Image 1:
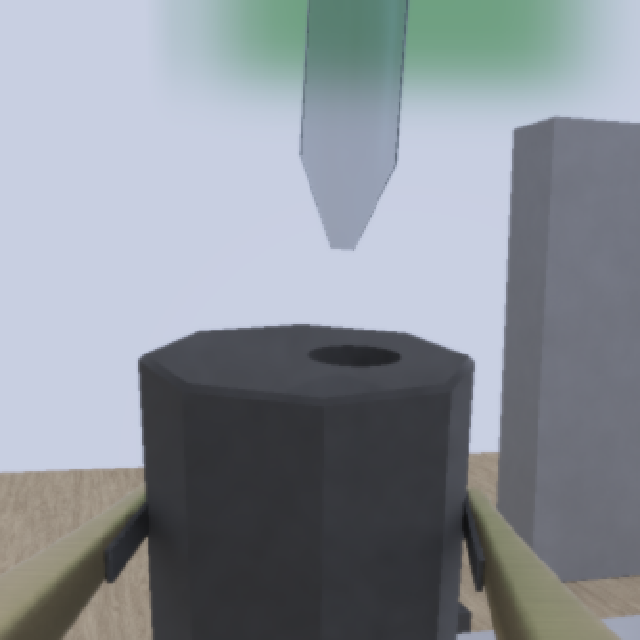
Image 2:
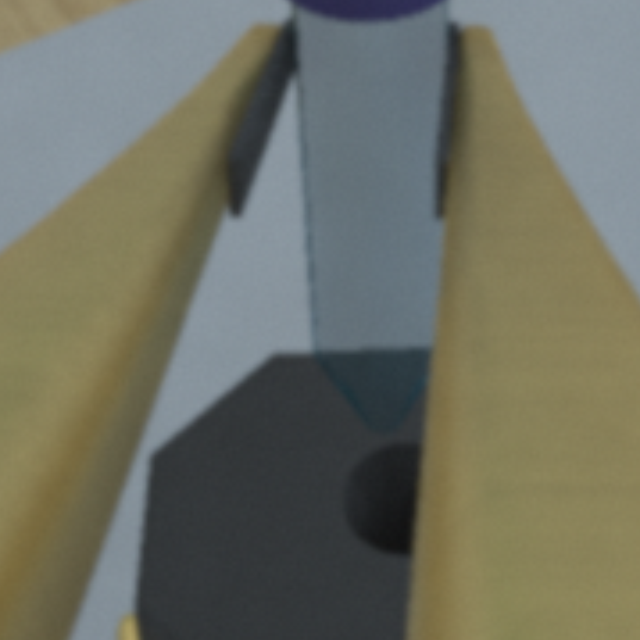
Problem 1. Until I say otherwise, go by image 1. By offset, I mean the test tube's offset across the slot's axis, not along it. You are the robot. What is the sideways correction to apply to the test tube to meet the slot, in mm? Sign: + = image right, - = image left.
+2 mm
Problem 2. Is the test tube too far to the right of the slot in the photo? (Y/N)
N
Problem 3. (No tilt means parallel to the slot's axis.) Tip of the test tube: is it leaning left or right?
Left.
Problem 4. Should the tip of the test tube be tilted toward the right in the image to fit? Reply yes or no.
yes
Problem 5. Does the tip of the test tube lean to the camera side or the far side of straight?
It leans to the camera side, by 6°.
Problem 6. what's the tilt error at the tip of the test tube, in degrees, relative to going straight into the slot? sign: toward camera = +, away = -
+6°
